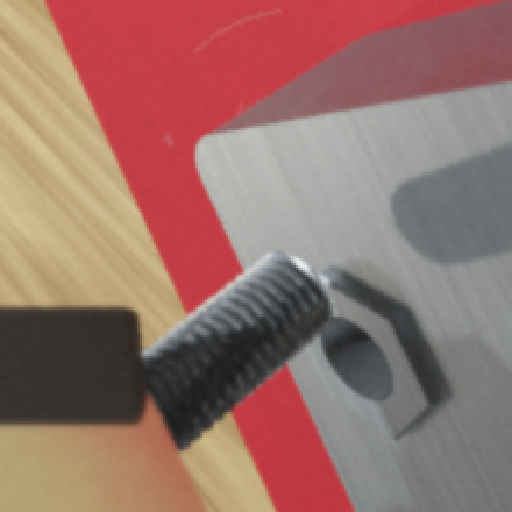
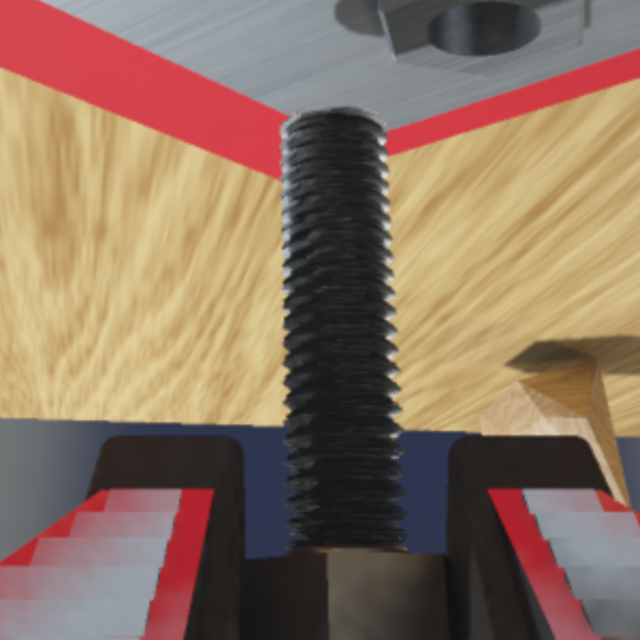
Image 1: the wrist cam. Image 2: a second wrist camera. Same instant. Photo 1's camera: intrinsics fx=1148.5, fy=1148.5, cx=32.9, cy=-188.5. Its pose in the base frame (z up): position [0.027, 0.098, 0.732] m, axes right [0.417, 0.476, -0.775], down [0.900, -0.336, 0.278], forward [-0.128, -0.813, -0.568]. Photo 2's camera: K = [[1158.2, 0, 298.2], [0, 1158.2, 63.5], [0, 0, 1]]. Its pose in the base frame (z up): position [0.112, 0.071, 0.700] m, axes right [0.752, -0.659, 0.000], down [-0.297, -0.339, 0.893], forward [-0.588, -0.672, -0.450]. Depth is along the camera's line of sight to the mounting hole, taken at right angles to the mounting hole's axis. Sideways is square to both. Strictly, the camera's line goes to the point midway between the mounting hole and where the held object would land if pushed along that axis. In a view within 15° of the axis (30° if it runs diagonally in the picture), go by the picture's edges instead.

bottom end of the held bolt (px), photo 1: [299, 289]
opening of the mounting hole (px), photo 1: [355, 358]
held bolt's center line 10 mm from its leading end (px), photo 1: [224, 350]
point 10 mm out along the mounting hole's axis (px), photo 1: [288, 418]
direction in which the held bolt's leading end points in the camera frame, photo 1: [0.77, -0.29, 0.56]
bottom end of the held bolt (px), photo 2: [333, 125]
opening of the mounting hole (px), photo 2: [483, 30]
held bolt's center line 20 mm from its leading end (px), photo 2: [342, 405]
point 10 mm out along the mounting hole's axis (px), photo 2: [493, 156]
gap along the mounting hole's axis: 6.2 mm
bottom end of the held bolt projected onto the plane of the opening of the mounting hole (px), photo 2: [332, 50]
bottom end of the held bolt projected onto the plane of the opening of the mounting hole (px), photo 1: [342, 255]
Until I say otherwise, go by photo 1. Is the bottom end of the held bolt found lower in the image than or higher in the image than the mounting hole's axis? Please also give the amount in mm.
higher, 7.4 mm
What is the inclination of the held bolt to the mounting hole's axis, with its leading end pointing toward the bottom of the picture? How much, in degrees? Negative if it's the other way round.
-0.4
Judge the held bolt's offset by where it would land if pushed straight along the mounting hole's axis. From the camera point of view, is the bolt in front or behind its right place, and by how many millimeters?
In front, 8.7 mm
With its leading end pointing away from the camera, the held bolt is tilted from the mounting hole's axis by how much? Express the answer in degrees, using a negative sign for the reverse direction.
-0.8
